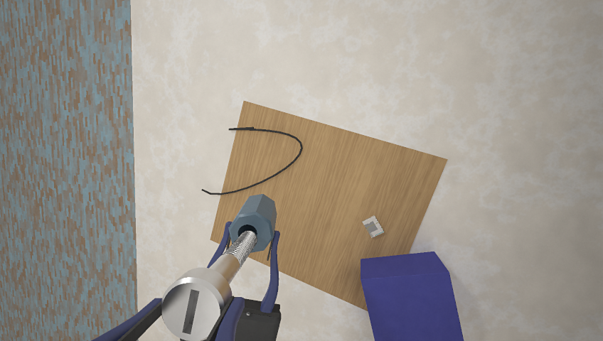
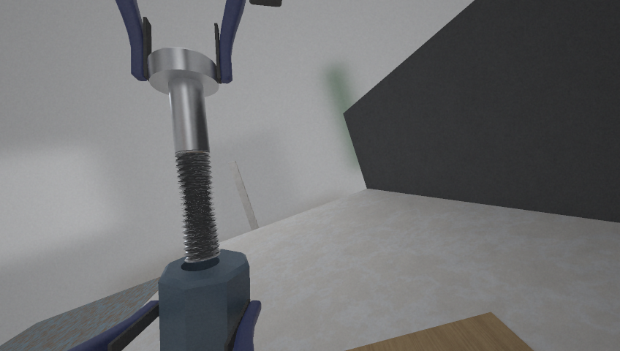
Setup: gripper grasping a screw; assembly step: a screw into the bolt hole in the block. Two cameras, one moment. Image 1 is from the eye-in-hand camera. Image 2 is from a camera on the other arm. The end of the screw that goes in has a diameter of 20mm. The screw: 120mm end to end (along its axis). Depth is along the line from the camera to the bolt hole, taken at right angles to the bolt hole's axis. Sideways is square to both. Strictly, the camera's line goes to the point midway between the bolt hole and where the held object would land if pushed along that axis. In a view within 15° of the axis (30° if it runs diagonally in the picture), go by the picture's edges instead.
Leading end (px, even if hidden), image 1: (249, 239)
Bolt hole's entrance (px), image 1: (247, 233)
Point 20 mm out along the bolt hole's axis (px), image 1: (244, 242)
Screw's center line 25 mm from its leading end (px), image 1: (242, 247)
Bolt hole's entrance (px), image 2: (201, 263)
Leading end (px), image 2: (203, 257)
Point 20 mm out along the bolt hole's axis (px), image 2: (200, 230)
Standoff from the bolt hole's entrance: 4.8 mm
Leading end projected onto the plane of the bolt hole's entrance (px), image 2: (203, 265)
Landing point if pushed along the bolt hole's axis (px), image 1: (249, 237)

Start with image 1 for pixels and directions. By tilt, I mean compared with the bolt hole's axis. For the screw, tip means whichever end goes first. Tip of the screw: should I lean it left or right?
Left.

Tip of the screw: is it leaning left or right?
Right.

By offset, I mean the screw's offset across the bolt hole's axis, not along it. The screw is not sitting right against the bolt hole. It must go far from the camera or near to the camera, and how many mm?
Near to the camera, by 3.1 mm.

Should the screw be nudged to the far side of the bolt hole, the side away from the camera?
No

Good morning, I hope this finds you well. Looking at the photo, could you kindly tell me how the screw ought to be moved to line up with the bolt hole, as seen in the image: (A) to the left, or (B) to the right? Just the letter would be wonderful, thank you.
A

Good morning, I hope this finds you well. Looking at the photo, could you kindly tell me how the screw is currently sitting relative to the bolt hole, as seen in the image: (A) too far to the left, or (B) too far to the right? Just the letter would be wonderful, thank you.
B

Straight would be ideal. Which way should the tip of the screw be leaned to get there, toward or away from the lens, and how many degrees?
Toward the lens, 5°

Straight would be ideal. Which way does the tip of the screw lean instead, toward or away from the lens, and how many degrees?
Away from the lens, 5°

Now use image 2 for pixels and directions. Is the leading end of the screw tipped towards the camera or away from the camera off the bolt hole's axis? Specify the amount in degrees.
9° towards

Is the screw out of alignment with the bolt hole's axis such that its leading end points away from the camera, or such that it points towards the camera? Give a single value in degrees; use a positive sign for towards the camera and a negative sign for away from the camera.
9
